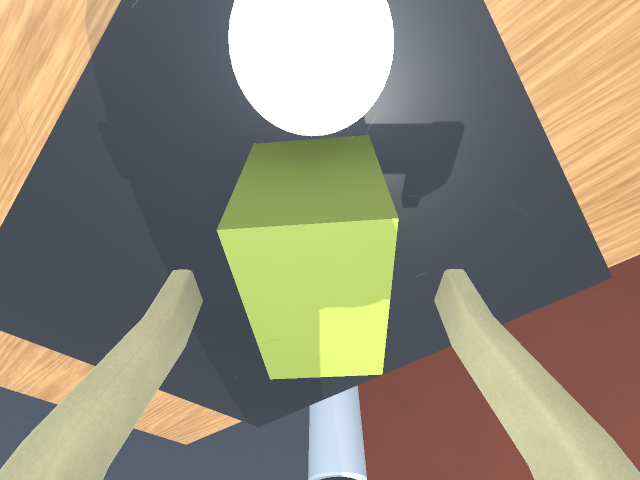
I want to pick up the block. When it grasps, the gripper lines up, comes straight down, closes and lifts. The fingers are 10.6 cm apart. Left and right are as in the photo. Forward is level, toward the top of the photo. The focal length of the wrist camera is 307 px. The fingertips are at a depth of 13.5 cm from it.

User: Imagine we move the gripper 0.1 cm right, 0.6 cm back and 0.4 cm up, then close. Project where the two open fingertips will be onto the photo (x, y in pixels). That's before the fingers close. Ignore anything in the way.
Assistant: (199, 303) and (440, 302)

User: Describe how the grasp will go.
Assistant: It's held firmly, and lifts cleanly.
